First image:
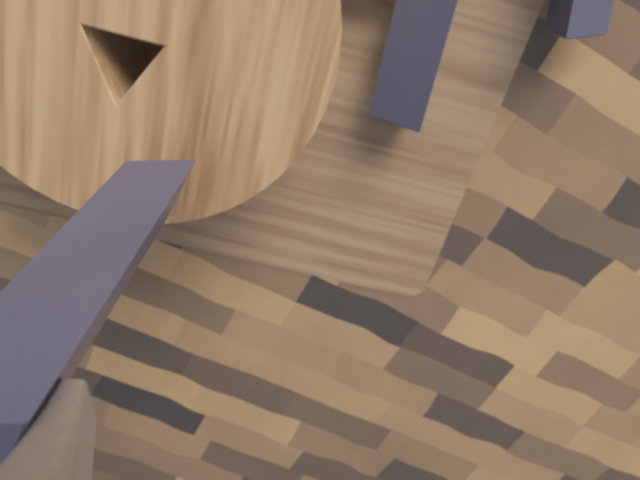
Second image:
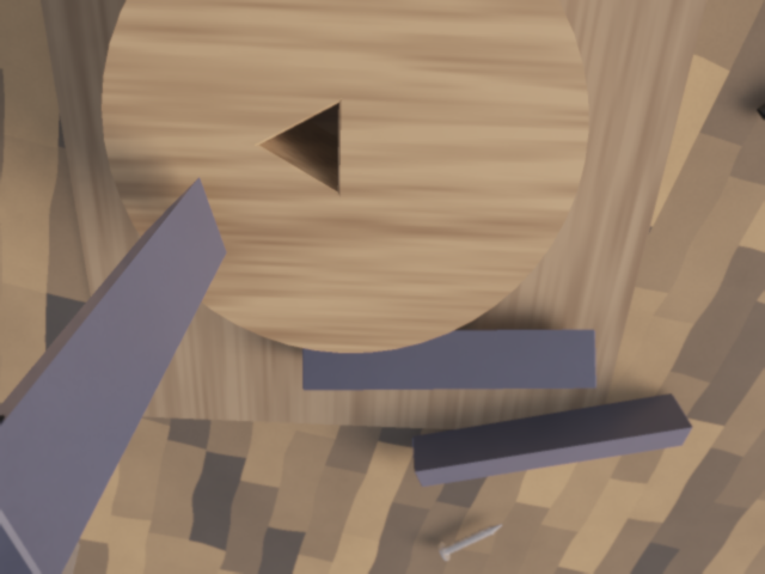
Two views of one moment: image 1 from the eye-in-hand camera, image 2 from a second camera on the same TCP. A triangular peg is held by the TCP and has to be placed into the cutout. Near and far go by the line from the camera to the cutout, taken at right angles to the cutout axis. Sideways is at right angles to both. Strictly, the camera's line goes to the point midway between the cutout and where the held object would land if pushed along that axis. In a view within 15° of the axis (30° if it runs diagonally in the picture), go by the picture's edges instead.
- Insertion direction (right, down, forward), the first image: [0.00, -0.46, 0.89]
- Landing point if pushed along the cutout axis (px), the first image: [169, 170]
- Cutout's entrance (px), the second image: [311, 147]
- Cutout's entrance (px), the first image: [120, 59]
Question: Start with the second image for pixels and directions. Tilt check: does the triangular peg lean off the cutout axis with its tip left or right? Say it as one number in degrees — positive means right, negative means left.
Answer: 1
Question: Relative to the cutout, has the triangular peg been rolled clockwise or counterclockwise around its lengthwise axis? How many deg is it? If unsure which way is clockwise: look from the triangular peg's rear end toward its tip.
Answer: 15 deg counterclockwise
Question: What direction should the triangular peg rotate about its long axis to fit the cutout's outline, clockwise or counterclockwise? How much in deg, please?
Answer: 15 deg clockwise
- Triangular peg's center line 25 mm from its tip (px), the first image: [140, 211]
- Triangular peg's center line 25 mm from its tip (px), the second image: [164, 258]
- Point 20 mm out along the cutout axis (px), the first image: [97, 73]
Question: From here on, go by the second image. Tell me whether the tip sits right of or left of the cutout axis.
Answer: Left
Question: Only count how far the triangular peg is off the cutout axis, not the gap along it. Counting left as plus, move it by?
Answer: -19 mm
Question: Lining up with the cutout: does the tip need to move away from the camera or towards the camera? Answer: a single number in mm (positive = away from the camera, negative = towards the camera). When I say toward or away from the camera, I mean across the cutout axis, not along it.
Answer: -31
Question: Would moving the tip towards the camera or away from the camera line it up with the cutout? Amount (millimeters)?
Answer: 31 mm towards
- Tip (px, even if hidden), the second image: [191, 219]
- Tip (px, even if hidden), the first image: [164, 178]
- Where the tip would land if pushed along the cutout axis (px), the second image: [197, 210]
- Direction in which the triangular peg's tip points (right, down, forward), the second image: [0.00, -0.45, 0.89]
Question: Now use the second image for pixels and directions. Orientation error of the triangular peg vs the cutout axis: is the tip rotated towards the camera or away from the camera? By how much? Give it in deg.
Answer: 1 deg away
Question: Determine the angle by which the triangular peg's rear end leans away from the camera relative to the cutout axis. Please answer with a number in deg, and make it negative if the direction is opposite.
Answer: -1
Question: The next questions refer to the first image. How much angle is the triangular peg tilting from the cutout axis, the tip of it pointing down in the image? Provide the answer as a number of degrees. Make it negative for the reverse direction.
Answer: 0
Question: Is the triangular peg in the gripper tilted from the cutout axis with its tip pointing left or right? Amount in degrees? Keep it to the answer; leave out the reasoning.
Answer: 1 deg right
